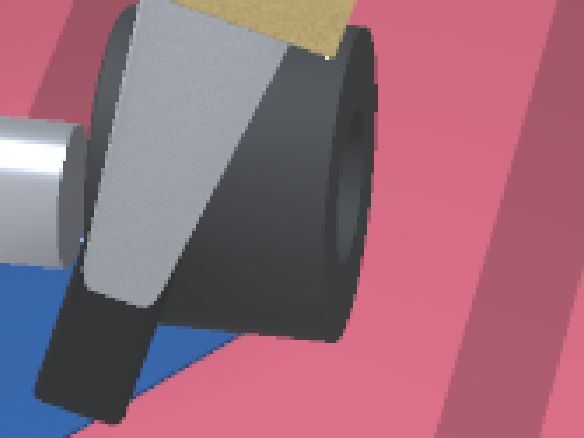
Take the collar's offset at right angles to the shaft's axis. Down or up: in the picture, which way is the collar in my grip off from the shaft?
up

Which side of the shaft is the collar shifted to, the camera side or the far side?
The far side, 6.9 mm.
